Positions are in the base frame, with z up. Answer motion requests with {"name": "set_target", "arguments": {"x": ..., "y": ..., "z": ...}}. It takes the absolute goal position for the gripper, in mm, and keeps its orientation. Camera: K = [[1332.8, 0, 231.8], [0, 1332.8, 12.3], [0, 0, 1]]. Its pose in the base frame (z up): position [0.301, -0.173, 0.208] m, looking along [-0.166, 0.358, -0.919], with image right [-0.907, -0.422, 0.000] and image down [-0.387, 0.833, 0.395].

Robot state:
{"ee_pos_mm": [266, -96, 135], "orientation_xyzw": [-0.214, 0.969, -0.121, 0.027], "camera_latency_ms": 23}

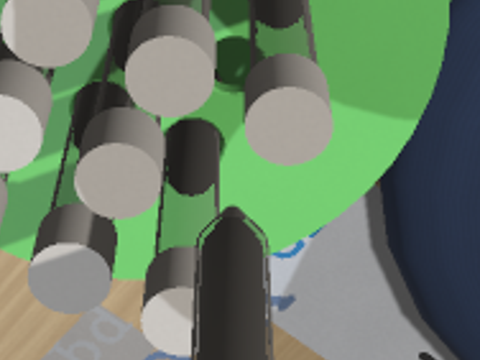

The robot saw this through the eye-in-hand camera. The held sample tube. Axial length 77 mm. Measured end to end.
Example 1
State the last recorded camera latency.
23 ms

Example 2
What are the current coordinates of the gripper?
[266, -96, 135]

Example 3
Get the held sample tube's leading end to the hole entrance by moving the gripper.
{"name": "set_target", "arguments": {"x": 266, "y": -96, "z": 96}}
